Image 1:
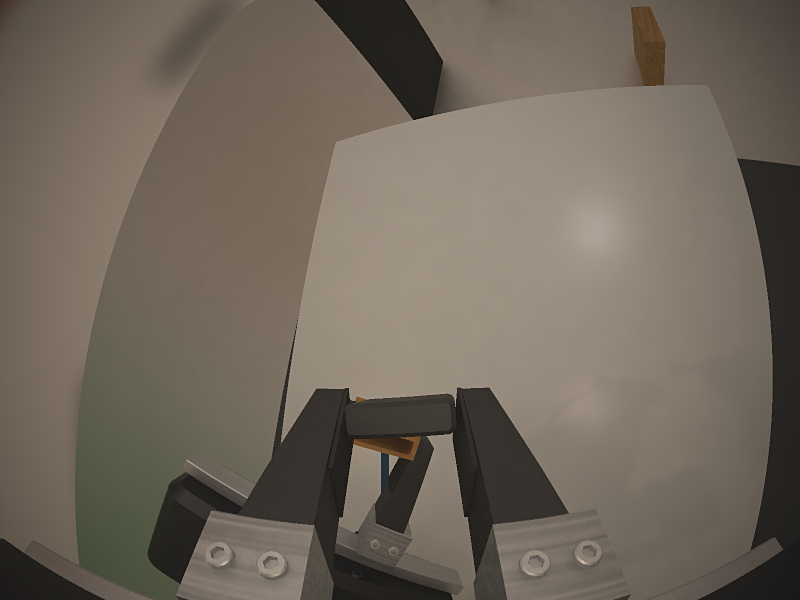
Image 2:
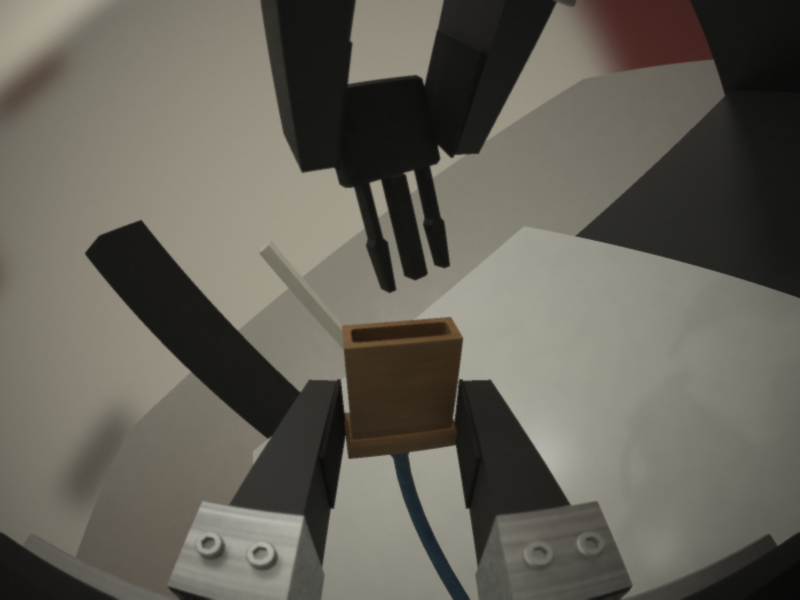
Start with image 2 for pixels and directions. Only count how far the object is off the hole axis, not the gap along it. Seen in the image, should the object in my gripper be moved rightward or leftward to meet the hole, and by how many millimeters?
Leftward, 3.0 mm
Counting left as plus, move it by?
3.0 mm
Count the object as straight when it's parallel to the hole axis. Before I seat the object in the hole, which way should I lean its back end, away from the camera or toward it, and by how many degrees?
Toward the camera, by 2 degrees.
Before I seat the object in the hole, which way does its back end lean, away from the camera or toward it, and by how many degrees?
Away from the camera, by 2 degrees.
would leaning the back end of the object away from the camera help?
no
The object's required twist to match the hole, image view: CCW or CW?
CW
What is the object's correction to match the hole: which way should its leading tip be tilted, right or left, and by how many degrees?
Left, 14 degrees
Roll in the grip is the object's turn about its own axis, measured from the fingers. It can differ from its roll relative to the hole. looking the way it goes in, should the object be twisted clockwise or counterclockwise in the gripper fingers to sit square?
clockwise
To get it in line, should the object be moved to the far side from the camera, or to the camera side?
To the camera side, 17.7 mm.
